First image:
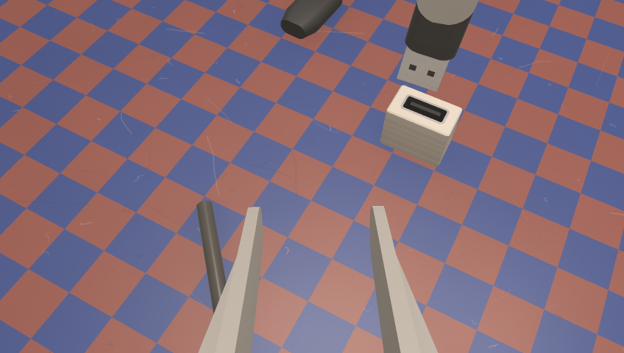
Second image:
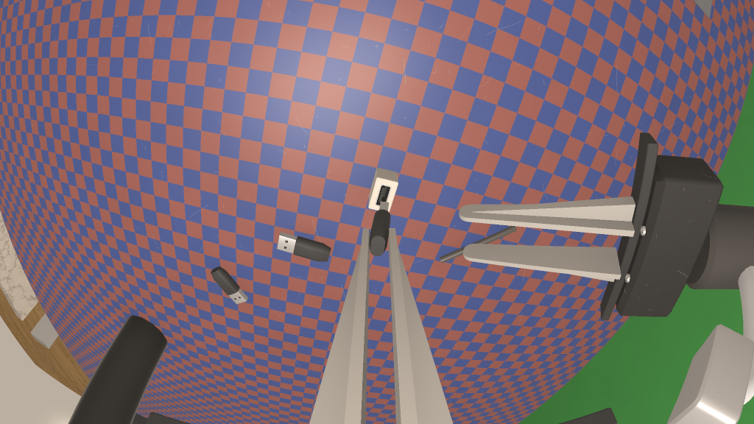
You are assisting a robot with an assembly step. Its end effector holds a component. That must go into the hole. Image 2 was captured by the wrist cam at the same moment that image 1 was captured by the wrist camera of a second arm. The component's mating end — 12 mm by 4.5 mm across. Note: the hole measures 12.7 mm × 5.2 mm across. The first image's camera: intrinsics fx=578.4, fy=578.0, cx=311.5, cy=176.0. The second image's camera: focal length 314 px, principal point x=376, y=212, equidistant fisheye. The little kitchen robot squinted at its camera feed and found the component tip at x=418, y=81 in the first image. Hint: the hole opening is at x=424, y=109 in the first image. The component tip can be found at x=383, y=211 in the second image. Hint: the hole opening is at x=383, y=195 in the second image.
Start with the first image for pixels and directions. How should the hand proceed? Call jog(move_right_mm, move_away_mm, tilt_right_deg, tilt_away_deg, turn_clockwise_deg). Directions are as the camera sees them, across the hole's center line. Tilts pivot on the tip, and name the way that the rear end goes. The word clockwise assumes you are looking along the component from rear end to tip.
jog(4.1, 0.3, -4, -5, 8)
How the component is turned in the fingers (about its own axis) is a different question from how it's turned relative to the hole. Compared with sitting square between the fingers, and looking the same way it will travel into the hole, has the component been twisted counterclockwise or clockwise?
clockwise
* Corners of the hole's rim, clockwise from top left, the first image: x=408, y=95, x=447, y=111, x=441, y=122, x=402, y=106
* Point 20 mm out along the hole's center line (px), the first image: x=439, y=60
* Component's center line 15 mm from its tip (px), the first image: x=433, y=38
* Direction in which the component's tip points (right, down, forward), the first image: [-0.13, 0.62, 0.78]
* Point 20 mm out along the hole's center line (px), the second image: x=383, y=213
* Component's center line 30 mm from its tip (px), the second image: x=378, y=239
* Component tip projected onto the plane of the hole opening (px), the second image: x=383, y=202
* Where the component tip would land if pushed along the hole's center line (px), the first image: x=411, y=106
